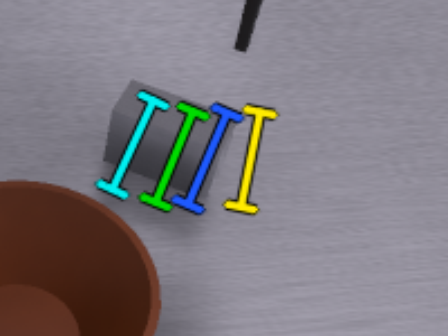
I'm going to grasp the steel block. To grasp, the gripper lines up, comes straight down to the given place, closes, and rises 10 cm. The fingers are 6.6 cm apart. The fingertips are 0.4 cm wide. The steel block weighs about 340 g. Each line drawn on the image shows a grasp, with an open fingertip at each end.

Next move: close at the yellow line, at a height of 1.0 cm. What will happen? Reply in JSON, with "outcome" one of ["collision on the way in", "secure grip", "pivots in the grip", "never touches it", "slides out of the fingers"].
{"outcome": "never touches it"}
